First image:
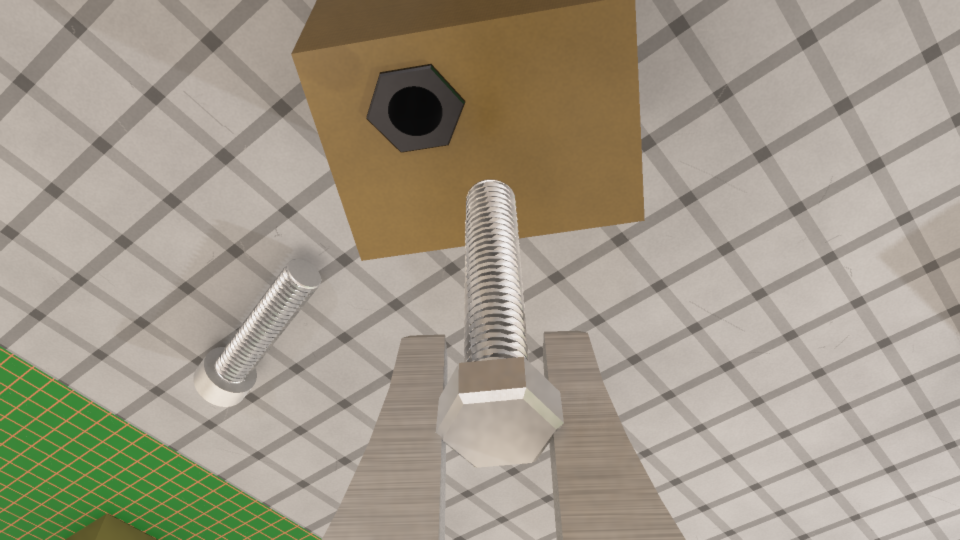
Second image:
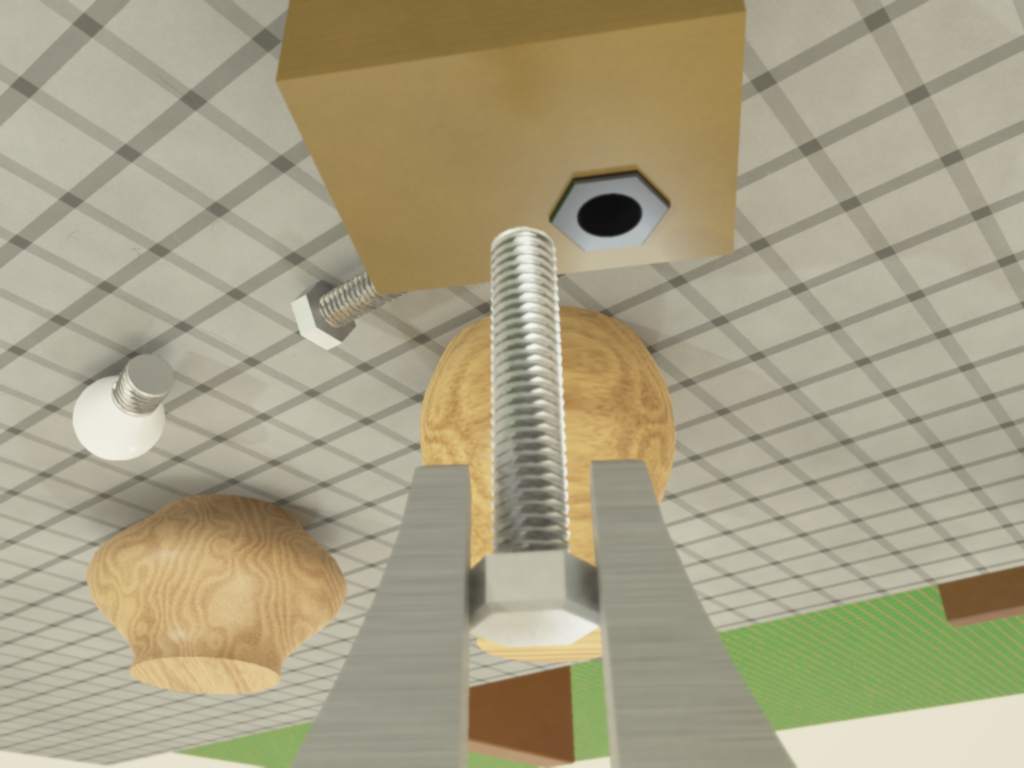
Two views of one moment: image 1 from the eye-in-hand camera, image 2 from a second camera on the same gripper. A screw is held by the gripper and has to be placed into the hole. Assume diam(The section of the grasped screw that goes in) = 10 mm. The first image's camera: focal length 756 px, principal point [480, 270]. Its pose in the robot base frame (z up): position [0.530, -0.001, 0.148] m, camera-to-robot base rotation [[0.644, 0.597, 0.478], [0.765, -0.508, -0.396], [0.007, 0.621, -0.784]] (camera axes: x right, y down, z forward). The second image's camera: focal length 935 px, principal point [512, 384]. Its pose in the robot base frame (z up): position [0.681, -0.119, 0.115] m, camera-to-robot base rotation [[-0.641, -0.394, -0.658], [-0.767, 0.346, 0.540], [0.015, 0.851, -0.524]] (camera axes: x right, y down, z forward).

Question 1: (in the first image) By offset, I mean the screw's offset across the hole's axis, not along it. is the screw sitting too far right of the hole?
yes
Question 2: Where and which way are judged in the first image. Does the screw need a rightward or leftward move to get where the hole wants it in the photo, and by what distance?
Leftward, 16 mm
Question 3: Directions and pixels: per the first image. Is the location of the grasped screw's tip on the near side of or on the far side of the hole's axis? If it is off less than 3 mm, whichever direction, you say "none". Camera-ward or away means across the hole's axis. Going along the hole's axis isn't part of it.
far side
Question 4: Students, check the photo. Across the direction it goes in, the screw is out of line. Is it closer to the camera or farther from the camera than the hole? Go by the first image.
Farther
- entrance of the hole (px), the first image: [415, 111]
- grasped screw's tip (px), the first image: [490, 199]
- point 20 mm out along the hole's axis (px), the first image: [408, 161]
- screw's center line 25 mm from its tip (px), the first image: [493, 278]
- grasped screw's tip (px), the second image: [523, 245]
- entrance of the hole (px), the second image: [609, 216]
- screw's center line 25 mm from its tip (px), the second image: [526, 386]
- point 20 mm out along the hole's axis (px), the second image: [618, 310]
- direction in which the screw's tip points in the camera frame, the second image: [-0.01, -0.85, 0.52]
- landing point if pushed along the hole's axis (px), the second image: [521, 169]
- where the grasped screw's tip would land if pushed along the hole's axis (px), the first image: [489, 158]
